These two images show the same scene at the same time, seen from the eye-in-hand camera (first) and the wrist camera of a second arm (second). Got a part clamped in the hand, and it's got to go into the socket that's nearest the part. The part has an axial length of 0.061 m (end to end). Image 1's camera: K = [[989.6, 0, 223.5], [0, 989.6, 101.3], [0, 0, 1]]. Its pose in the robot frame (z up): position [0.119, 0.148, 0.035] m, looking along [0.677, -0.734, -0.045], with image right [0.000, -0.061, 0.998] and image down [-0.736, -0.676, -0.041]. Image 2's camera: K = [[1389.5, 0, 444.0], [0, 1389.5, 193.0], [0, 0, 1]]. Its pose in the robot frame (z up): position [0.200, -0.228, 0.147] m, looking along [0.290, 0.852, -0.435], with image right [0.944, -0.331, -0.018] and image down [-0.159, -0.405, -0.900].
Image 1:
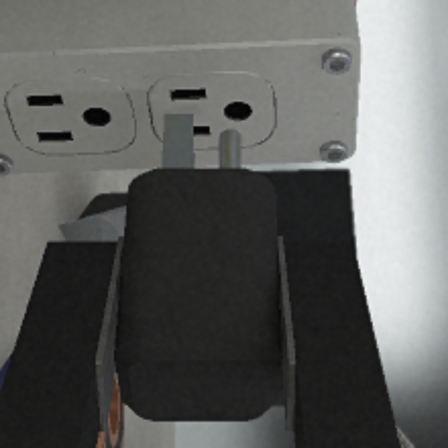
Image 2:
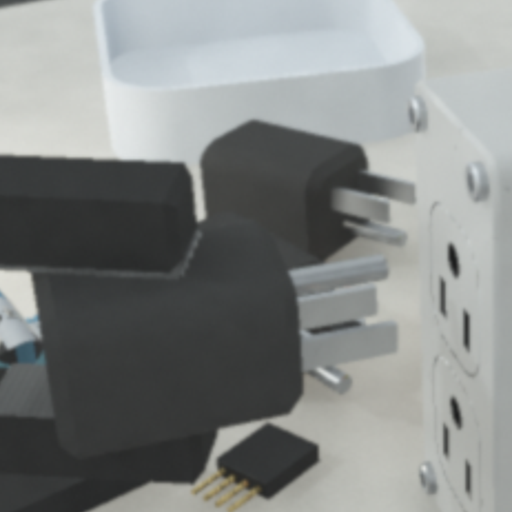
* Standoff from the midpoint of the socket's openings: 11 mm
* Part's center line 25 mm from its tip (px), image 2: [251, 319]
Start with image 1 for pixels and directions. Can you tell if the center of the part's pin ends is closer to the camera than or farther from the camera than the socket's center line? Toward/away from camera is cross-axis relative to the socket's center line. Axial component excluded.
Closer
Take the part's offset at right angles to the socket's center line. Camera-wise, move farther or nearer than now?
Farther
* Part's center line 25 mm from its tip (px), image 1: [201, 228]
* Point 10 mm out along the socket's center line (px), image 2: [401, 299]
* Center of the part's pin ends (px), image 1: [203, 134]
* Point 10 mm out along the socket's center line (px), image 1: [212, 145]
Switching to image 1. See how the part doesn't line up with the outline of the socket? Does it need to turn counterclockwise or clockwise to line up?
counterclockwise
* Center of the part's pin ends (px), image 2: [386, 293]
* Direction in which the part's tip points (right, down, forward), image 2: [0.94, -0.16, 0.29]
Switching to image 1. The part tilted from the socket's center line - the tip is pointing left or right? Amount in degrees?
0°
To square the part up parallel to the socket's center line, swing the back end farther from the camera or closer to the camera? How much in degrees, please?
0°
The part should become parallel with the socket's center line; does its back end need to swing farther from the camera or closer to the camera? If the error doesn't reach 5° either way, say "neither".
neither
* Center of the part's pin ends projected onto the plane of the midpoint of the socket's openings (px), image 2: [444, 282]
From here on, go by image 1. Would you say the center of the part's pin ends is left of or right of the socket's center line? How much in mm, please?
2 mm left
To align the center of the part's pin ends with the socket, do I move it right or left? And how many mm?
2 mm right
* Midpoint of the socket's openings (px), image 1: [212, 112]
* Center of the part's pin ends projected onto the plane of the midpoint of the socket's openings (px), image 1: [204, 97]
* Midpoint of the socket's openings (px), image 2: [453, 289]
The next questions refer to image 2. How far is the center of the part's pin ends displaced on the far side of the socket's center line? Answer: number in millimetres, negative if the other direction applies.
+5
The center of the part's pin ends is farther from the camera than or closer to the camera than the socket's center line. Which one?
Farther
